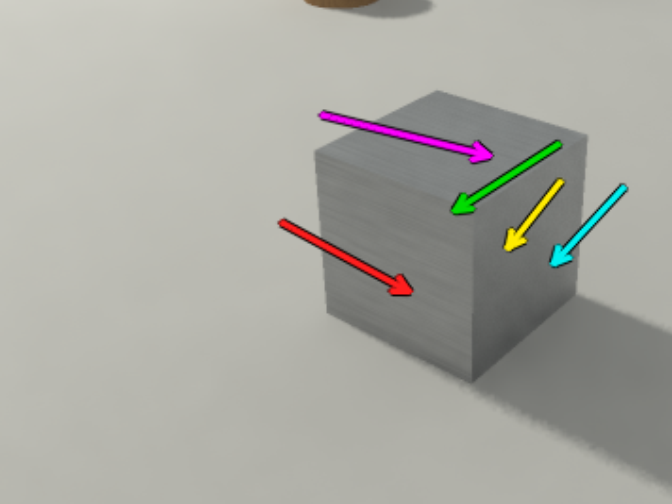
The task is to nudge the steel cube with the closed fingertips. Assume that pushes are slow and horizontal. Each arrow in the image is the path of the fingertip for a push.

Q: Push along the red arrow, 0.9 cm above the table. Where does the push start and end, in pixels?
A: From [282, 222] to [408, 291]

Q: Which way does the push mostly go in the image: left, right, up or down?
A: right

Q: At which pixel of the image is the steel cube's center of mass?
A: [453, 226]

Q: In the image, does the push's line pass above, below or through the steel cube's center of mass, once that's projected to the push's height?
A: Below it

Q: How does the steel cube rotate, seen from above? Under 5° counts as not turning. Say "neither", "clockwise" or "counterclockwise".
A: counterclockwise
